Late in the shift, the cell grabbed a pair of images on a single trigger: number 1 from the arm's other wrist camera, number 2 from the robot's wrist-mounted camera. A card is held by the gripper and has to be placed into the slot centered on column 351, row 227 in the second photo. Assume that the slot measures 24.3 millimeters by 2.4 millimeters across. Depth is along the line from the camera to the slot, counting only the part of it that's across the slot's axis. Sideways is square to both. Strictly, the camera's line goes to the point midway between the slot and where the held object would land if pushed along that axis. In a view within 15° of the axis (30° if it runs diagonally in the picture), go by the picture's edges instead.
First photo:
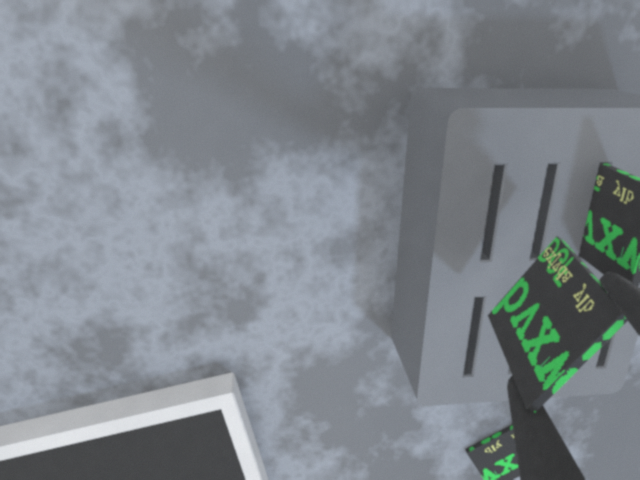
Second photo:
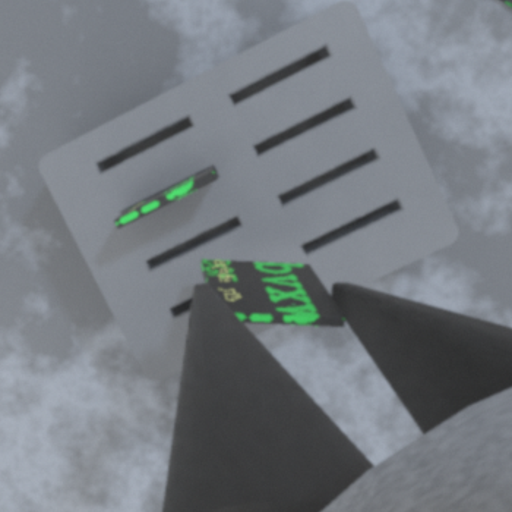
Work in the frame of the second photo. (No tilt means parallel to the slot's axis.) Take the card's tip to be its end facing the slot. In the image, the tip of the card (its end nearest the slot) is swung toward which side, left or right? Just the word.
left

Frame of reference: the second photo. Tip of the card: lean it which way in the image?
Right

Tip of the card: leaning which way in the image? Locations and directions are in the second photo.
Left

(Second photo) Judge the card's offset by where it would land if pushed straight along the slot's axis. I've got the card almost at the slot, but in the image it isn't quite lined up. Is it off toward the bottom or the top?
bottom

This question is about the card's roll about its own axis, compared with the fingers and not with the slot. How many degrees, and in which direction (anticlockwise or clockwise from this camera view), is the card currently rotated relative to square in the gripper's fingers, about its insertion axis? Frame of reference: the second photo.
3°, clockwise

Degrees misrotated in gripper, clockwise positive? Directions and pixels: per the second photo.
+3°

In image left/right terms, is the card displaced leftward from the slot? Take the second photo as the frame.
Yes

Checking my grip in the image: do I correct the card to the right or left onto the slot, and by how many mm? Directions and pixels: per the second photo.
Right, 23.2 mm

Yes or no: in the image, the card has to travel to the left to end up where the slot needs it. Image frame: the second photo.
No

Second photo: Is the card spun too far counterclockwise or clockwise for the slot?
Clockwise

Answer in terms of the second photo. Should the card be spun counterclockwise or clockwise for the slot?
Counterclockwise

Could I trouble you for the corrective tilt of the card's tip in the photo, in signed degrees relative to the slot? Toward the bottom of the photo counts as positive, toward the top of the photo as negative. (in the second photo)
+9°
